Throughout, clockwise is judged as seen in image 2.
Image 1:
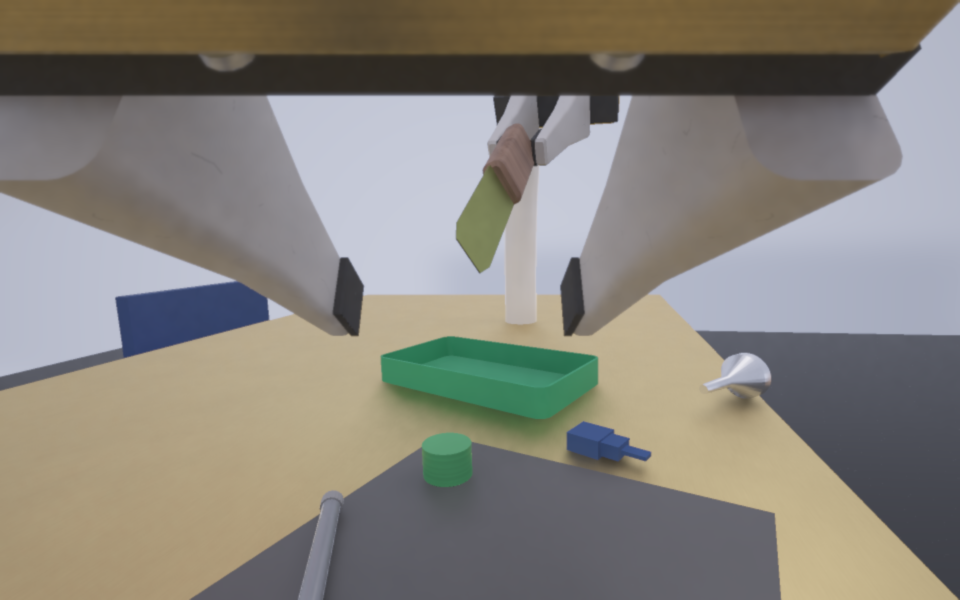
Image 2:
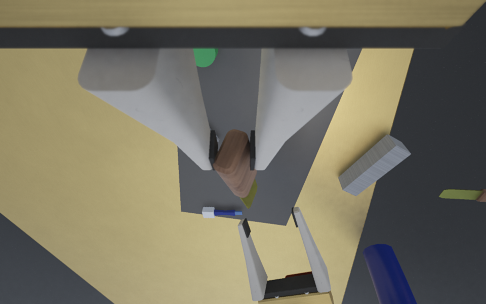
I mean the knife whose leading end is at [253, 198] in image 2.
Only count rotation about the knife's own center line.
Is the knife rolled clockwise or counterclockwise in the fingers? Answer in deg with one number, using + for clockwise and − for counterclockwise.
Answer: 23
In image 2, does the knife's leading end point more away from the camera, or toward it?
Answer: away
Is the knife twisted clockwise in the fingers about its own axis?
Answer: yes
